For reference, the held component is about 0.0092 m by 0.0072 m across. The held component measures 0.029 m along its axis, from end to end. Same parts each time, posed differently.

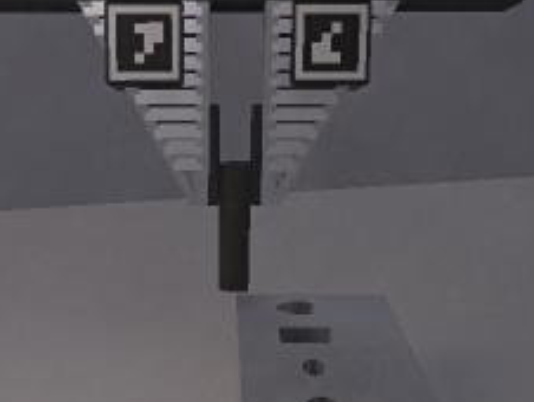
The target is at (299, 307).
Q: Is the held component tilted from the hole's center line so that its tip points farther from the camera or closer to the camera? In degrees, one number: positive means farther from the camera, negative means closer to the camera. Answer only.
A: -1.6
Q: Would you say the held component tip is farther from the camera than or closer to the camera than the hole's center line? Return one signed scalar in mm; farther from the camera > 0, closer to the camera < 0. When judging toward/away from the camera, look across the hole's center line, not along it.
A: 14.4
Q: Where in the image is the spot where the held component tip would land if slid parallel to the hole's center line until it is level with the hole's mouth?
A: (237, 290)
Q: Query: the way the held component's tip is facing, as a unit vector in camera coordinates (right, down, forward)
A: [0.00, 0.92, 0.38]

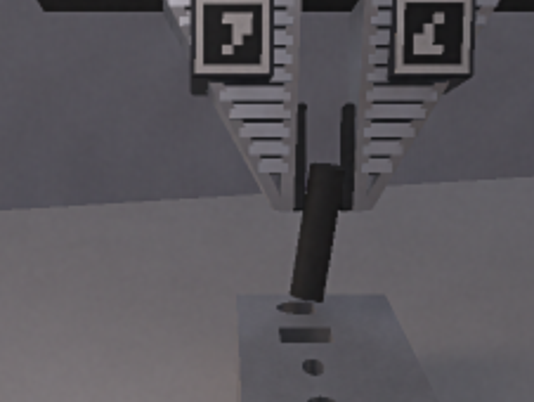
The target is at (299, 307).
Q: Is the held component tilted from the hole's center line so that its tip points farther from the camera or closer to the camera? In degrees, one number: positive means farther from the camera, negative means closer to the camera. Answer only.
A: -2.1
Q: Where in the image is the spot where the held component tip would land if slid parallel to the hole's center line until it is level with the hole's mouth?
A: (309, 307)
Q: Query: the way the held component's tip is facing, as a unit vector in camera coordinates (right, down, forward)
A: [-0.12, 0.92, 0.38]

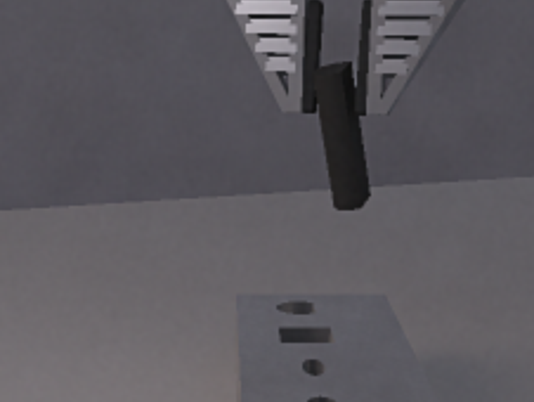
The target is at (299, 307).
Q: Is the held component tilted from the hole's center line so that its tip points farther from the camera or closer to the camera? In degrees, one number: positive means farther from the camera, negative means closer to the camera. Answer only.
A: 8.2
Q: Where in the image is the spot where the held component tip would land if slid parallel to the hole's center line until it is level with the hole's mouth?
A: (348, 307)
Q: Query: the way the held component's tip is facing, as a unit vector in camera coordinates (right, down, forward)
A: [0.22, 0.84, 0.50]

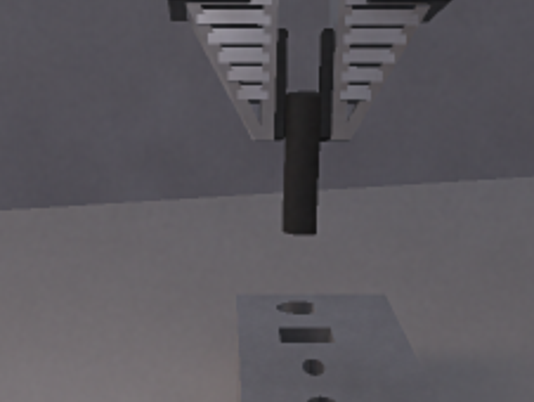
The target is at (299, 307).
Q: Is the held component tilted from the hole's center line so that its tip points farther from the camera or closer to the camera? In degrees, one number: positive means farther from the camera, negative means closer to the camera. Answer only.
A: 0.3
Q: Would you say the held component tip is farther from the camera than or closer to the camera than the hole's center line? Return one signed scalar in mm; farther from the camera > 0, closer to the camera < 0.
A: 0.4
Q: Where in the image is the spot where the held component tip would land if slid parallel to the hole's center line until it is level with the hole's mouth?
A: (299, 307)
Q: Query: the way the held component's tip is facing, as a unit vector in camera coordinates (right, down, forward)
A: [0.00, 0.91, 0.41]

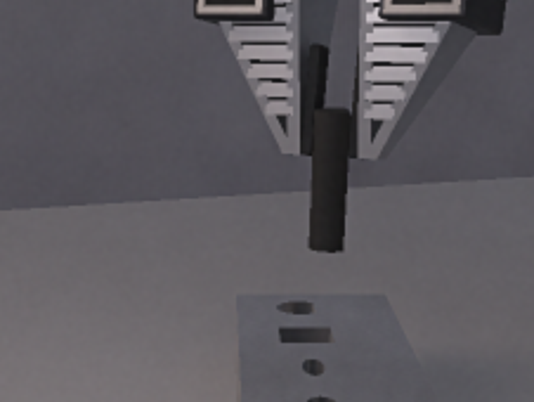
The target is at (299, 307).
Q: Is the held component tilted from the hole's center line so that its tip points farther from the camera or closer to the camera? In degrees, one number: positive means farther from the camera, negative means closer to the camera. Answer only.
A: 0.0
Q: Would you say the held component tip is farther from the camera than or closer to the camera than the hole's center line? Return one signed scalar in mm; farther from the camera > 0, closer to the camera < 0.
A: -2.6
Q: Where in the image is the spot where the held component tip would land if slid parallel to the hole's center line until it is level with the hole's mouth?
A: (326, 311)
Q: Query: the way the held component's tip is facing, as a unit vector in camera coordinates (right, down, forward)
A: [0.00, 0.91, 0.41]
